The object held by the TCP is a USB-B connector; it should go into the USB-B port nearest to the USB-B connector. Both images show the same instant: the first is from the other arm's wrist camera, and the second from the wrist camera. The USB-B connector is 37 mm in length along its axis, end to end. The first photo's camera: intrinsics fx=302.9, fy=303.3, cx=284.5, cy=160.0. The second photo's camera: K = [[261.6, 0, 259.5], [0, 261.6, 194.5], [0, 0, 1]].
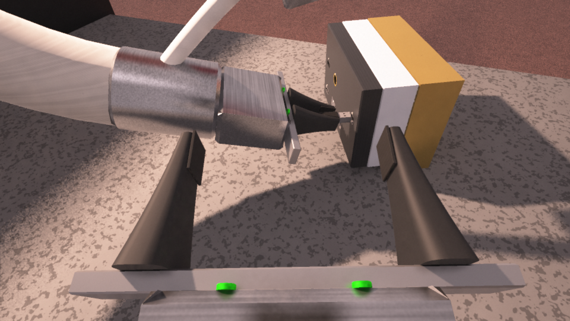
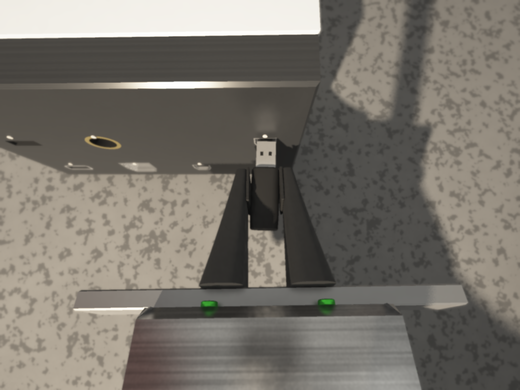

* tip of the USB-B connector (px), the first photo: x=350, y=117
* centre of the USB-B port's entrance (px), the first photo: x=351, y=119
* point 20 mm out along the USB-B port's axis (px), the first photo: x=331, y=121
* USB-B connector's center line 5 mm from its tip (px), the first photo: x=344, y=117
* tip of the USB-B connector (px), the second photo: x=266, y=144
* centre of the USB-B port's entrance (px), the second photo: x=265, y=142
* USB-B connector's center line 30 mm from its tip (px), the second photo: x=264, y=212
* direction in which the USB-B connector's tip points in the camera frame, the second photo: [0.03, -0.97, 0.23]
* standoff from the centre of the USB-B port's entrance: 2 mm
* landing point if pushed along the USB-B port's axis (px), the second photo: x=266, y=139
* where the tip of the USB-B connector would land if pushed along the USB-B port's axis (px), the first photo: x=352, y=117
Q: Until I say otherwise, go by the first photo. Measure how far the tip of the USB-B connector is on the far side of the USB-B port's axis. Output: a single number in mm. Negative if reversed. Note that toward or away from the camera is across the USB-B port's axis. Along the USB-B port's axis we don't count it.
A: -2
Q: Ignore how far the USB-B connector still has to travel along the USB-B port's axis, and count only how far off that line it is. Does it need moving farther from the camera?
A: Yes.
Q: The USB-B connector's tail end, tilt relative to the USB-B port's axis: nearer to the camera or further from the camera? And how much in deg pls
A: further, 1°
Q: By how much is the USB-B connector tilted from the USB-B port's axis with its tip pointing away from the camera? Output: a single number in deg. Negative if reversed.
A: -1
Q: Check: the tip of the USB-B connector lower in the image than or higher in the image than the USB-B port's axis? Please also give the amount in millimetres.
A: higher, 2 mm
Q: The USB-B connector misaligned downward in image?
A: No
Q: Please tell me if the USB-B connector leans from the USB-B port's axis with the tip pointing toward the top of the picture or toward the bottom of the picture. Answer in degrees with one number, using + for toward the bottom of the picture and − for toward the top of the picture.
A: 2
